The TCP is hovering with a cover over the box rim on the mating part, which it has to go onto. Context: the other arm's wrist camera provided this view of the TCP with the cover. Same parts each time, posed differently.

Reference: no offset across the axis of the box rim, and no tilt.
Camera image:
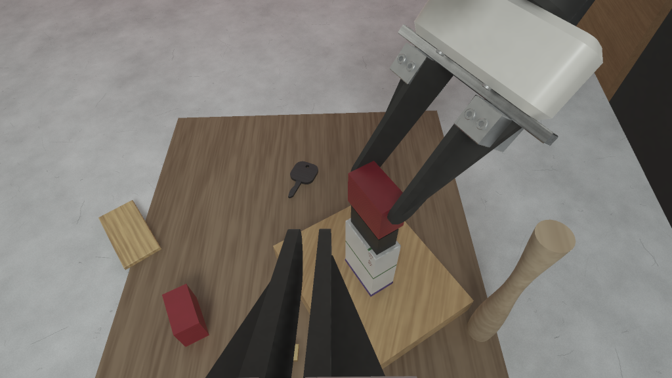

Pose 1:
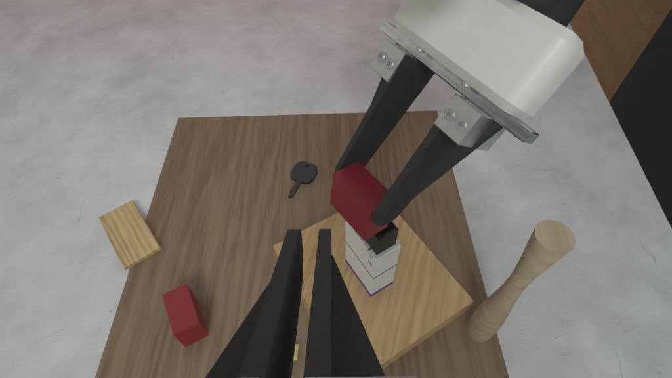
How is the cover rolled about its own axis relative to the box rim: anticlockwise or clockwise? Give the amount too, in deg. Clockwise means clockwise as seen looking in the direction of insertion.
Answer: Anticlockwise, 5°
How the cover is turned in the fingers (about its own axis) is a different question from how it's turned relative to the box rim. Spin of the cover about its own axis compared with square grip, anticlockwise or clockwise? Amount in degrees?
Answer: Anticlockwise, 5°
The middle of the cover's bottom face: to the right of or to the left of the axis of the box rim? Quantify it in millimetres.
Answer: Left, 11 mm
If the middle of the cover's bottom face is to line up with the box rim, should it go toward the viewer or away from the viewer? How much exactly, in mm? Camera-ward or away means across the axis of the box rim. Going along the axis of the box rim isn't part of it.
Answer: Away, 4 mm
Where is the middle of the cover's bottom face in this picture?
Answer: x=358, y=215
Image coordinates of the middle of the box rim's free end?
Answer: x=374, y=217
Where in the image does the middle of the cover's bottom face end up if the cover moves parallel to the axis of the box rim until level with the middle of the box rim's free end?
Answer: x=357, y=221
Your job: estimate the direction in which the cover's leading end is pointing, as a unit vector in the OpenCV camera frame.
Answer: [-0.09, 0.67, 0.74]
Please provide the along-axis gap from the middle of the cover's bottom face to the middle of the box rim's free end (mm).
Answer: 7 mm

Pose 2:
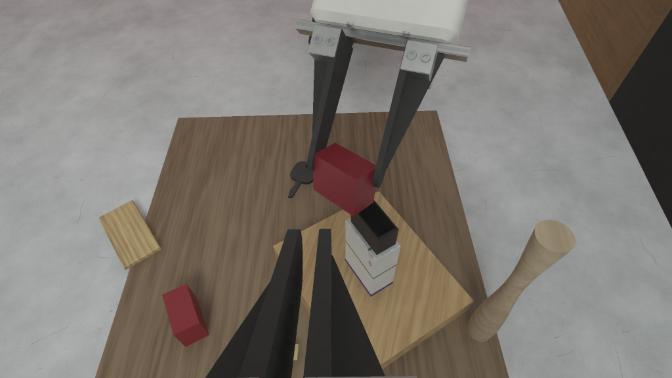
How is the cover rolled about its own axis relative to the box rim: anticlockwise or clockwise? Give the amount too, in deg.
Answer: Anticlockwise, 15°
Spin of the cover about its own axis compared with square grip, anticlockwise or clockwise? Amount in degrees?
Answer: Clockwise, 23°
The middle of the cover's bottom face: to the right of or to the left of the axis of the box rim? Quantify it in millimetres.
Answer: Left, 21 mm
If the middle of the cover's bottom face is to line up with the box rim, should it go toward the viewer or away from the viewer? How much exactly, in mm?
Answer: Toward, 6 mm
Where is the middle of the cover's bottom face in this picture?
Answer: x=343, y=196
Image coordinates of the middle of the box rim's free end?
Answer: x=374, y=217
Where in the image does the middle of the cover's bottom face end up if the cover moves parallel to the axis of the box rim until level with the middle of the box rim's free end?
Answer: x=343, y=207
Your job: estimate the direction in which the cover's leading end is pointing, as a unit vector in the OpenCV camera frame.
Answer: [-0.04, 0.77, 0.64]
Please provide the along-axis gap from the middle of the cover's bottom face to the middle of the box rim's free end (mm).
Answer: 13 mm

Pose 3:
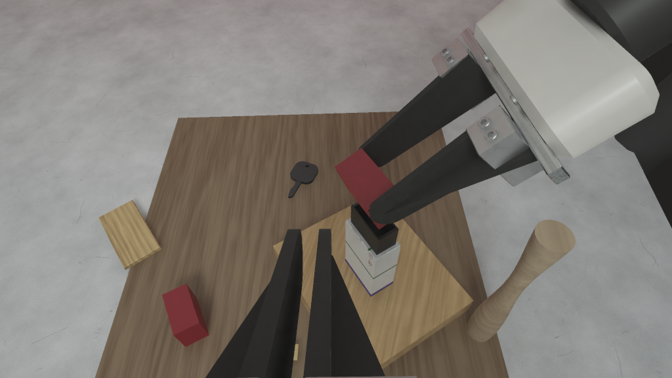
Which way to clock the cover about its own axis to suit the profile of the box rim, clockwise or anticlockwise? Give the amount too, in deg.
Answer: Anticlockwise, 1°
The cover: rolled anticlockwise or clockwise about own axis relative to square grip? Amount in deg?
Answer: Anticlockwise, 22°
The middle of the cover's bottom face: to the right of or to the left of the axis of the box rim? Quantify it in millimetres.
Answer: 0 mm
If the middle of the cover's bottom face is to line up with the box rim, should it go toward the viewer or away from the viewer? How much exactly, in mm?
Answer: Away, 2 mm
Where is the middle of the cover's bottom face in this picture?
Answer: x=375, y=199
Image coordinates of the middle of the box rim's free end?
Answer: x=374, y=217
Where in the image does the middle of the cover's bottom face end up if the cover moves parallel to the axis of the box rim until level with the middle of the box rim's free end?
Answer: x=373, y=219
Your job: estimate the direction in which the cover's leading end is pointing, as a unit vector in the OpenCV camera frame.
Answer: [0.30, 0.45, 0.84]
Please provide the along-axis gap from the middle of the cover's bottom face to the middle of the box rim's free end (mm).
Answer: 22 mm
